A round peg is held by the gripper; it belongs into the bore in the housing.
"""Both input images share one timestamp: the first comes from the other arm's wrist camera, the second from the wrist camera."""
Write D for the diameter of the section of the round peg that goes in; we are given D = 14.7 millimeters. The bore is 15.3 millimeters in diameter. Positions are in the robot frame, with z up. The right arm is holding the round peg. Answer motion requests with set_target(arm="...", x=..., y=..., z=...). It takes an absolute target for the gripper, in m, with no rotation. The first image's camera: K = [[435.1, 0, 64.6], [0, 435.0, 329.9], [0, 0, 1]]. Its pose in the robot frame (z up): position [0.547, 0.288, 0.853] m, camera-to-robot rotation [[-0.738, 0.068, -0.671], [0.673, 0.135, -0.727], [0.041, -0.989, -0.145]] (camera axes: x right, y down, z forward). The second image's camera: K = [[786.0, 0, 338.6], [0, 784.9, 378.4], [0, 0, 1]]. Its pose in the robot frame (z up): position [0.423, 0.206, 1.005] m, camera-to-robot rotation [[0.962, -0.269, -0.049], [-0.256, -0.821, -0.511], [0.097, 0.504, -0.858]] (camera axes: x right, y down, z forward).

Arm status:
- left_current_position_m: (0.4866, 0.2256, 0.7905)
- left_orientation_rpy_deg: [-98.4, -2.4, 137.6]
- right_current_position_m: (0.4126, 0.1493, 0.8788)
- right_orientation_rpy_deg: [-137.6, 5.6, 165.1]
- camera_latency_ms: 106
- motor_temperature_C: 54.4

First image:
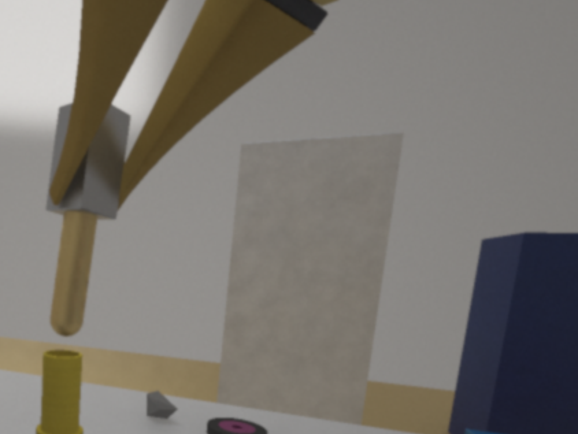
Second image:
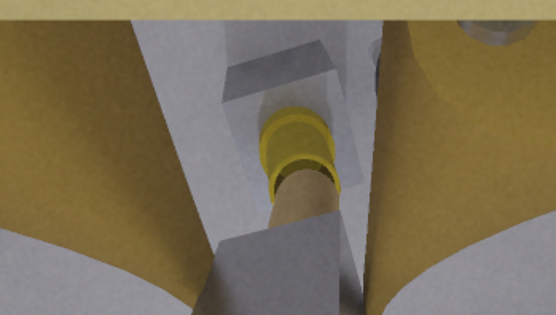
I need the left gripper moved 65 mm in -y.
set_target(arm="left", x=0.4866, y=0.1606, z=0.7905)
